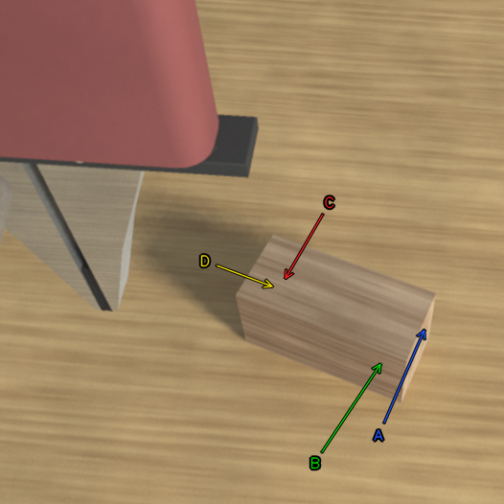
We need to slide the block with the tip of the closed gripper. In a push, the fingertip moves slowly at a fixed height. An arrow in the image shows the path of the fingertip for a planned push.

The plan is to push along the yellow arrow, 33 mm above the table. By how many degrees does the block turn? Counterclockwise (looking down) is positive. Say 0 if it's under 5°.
0
